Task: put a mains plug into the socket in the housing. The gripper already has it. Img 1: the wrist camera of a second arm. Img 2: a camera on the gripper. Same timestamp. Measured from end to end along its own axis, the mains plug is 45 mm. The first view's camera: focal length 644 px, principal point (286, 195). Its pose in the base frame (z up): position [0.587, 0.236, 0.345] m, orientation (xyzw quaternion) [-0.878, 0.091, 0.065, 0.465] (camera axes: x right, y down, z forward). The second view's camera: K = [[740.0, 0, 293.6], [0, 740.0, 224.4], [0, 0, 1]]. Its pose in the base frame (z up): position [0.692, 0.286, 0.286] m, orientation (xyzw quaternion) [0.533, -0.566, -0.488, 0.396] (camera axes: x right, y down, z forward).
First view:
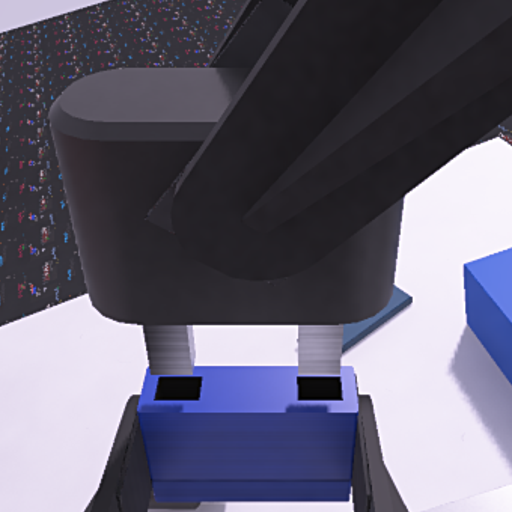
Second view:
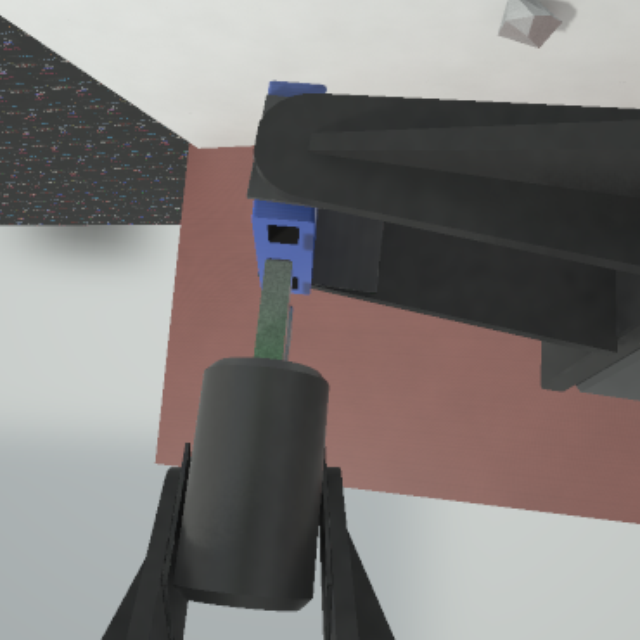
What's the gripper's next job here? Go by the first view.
It's lined up and straight, so push it straight in.
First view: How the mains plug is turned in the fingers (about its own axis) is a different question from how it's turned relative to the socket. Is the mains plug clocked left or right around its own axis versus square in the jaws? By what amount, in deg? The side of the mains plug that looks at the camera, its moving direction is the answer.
0 deg
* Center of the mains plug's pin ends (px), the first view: (246, 366)
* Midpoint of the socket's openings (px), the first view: (249, 388)
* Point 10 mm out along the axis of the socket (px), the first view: (247, 343)
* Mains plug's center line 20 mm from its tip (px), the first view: (241, 265)
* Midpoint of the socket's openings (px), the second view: (284, 260)
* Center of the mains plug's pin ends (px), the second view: (281, 288)
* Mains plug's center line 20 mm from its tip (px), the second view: (267, 412)
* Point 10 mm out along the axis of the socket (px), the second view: (278, 319)
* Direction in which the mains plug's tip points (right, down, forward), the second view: [0.10, -0.91, 0.40]
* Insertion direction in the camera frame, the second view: [0.09, -0.91, 0.40]
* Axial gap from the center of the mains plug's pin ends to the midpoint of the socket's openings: 4.8 mm
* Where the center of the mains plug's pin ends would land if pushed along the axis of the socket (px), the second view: (284, 261)
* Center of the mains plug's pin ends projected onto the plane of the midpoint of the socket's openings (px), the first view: (247, 387)
